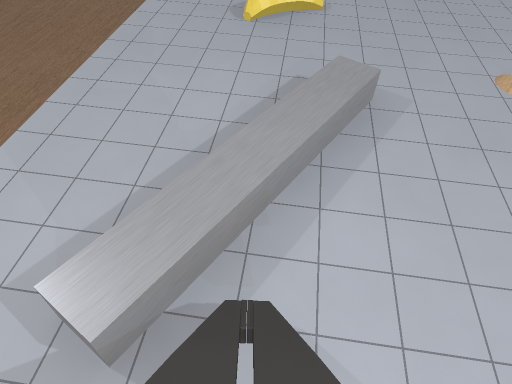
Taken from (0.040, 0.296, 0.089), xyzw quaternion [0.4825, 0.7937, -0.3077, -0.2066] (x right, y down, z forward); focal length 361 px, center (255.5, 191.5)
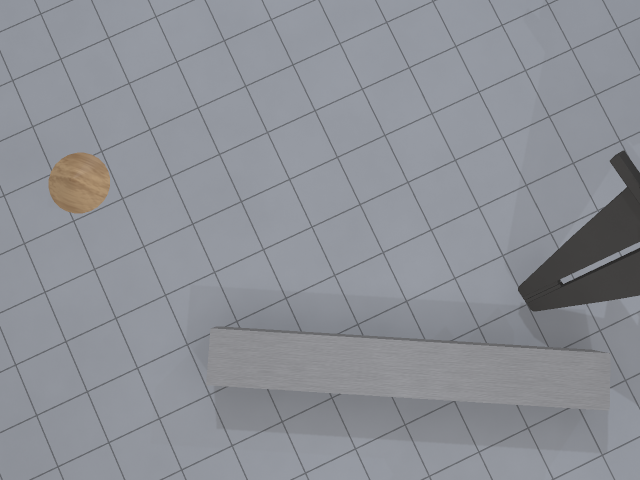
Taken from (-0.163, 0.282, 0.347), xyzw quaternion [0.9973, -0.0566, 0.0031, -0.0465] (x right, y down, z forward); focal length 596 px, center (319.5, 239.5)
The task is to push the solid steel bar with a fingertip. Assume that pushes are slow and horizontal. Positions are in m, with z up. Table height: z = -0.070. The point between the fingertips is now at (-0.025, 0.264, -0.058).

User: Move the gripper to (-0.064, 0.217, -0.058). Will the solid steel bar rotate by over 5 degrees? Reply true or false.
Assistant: true

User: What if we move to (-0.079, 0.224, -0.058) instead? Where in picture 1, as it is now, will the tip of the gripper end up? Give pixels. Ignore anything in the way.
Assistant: (228, 194)

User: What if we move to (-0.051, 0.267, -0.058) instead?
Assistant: (277, 263)

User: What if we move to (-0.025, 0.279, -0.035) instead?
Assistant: (282, 294)

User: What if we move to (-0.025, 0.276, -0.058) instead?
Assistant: (271, 318)
